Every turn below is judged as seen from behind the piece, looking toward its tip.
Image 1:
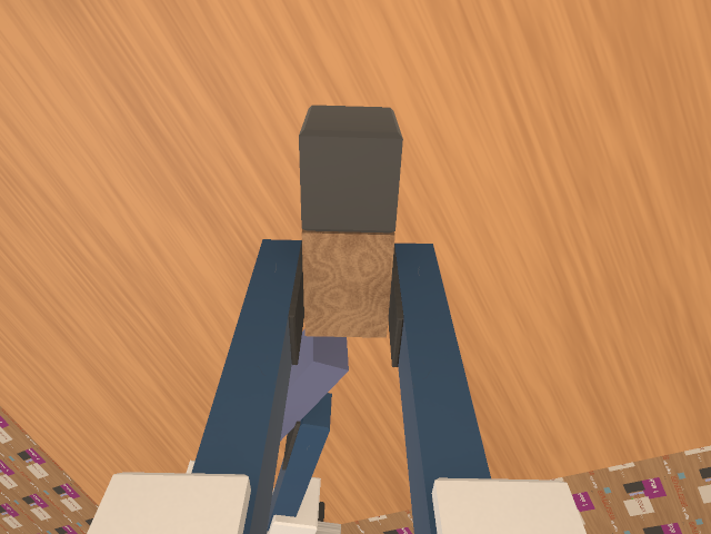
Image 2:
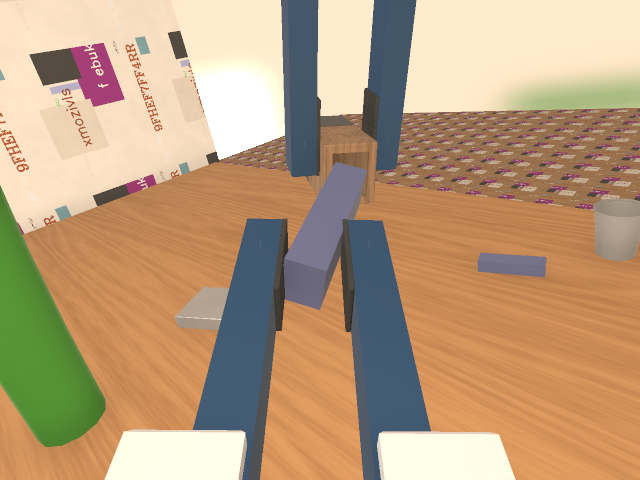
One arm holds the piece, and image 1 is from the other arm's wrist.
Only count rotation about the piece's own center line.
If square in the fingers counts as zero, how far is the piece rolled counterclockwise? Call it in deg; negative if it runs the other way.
-6
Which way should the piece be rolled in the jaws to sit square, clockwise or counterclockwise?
counterclockwise
